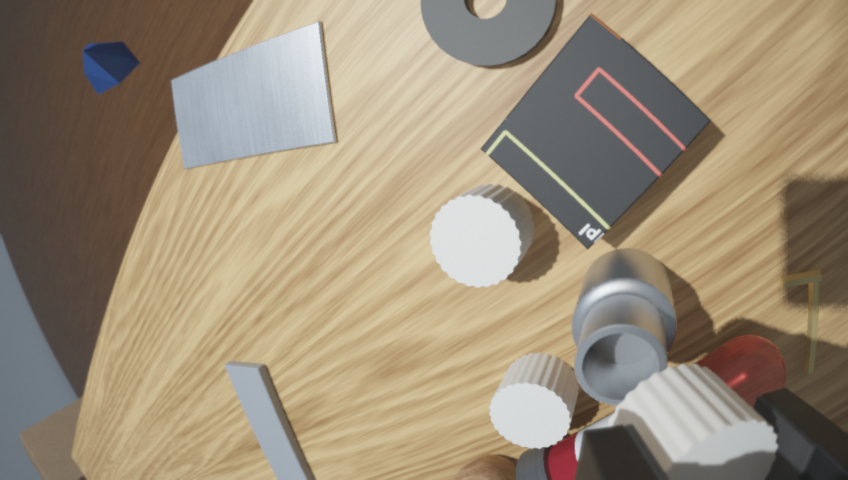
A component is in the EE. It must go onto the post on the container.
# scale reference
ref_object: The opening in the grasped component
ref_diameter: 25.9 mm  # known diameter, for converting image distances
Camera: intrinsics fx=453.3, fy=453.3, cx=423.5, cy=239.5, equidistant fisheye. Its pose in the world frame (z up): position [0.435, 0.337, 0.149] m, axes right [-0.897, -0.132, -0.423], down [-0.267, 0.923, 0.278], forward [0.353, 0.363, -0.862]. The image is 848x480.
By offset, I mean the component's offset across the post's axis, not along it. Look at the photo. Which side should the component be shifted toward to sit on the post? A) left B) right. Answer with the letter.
A

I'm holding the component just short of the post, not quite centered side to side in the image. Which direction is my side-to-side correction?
Leftward.

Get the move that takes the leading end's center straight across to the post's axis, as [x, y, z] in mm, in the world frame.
[12.0, 0.5, 0.0]

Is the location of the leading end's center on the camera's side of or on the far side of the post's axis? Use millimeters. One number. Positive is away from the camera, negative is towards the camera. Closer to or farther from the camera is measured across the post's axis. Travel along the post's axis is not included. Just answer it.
3.7

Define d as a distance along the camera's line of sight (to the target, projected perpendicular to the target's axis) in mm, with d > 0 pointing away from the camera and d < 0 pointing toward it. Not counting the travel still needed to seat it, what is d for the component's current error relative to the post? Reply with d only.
3.7

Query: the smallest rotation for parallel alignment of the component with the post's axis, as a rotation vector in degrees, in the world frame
[-8, 25, 0]

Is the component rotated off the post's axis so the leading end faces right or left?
left

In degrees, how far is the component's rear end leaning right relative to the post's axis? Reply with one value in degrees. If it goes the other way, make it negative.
26
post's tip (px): (620,368)
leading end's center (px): (666,424)
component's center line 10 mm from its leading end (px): (687,452)
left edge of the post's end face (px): (575,368)
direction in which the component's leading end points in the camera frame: [-0.01, -0.24, 0.97]
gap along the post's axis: 18.0 mm
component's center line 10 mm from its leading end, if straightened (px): (666,455)
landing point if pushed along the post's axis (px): (664,379)
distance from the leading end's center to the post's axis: 12.0 mm
